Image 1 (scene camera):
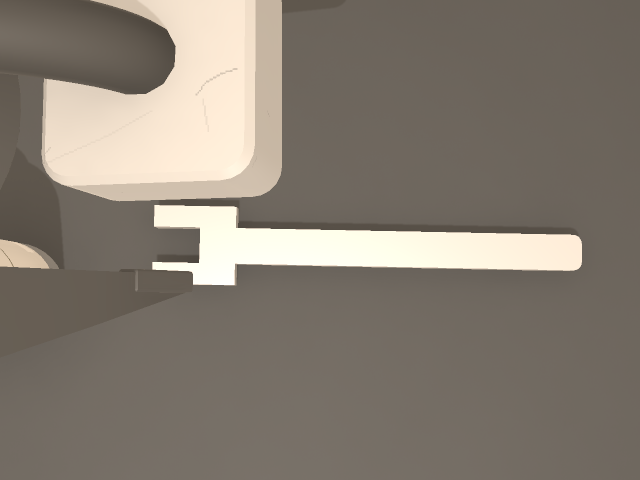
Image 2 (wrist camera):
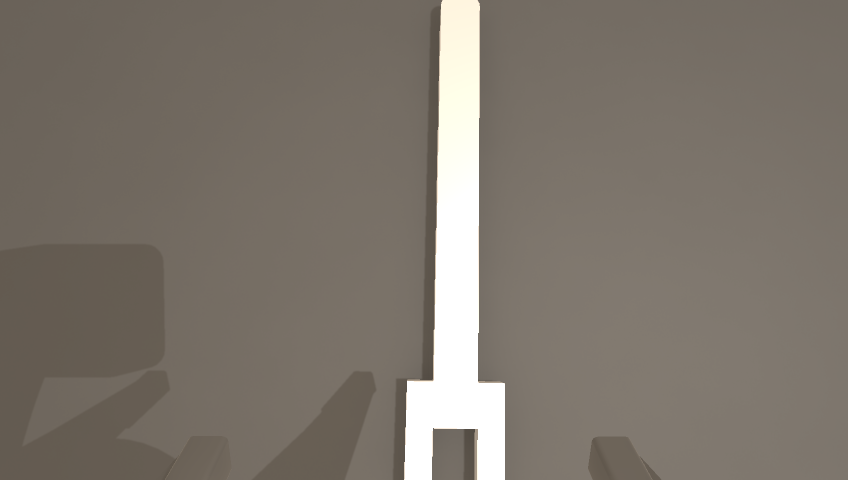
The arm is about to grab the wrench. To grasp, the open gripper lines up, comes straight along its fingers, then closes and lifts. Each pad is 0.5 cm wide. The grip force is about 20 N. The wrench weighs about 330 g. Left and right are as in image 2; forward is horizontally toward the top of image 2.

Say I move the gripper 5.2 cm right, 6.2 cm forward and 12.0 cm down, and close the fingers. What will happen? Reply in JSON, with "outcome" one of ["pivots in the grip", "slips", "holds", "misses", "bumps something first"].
{"outcome": "bumps something first"}
